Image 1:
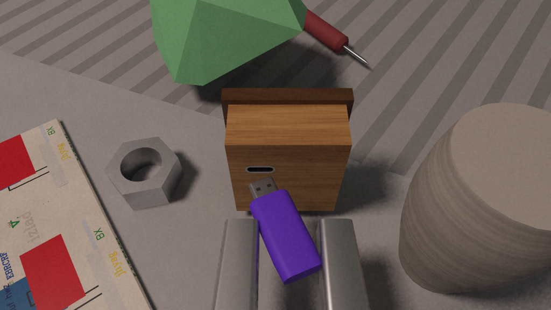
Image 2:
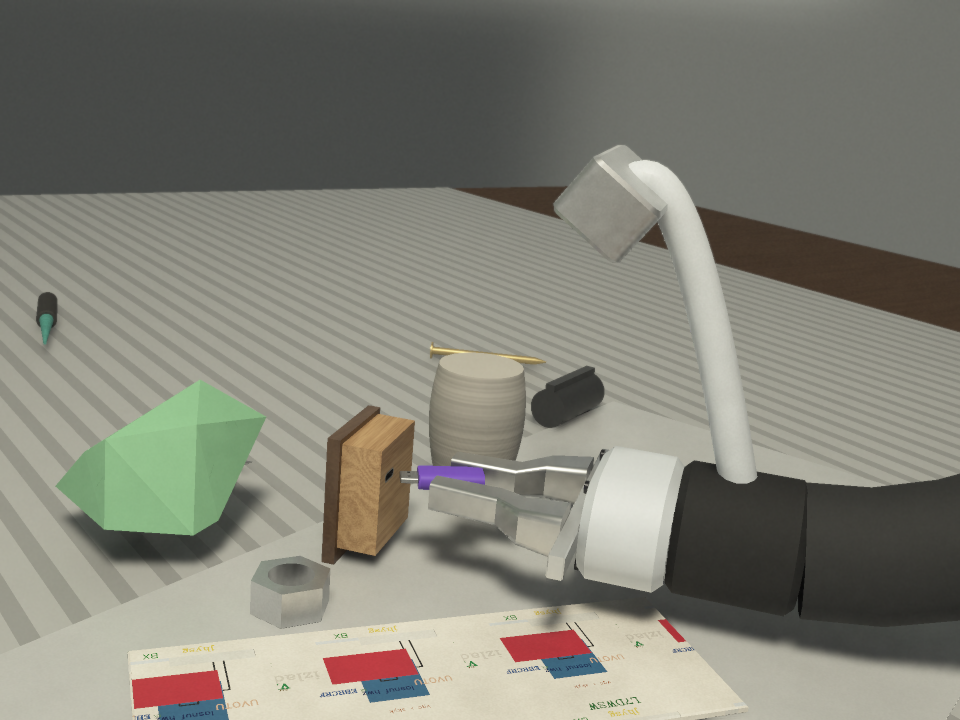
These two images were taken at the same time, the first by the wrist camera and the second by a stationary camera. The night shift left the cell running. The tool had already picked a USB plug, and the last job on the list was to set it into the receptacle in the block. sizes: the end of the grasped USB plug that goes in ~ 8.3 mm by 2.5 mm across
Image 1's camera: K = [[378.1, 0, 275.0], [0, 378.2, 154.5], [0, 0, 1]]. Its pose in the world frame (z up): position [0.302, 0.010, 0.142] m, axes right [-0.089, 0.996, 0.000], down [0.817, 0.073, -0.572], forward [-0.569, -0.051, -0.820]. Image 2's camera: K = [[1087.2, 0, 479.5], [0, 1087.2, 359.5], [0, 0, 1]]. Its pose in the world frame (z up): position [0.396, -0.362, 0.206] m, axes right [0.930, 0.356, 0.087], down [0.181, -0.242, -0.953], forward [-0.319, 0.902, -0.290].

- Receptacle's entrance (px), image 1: (260, 169)
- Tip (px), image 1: (260, 181)
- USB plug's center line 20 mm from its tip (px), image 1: (285, 234)
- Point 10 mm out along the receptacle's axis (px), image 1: (259, 196)
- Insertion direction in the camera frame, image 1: [0.00, -0.82, 0.57]
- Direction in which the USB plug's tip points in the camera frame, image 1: [-0.39, -0.75, 0.53]
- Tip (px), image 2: (400, 476)
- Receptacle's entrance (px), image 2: (389, 475)
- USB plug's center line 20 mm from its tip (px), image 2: (450, 478)
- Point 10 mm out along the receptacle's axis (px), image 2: (413, 479)
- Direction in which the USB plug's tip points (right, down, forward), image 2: [-0.99, -0.04, -0.14]
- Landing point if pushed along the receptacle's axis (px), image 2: (389, 474)
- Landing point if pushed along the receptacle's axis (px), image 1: (260, 169)
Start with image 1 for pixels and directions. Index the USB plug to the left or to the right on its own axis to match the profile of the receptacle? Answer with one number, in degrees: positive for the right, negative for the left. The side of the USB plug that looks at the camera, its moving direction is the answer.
0
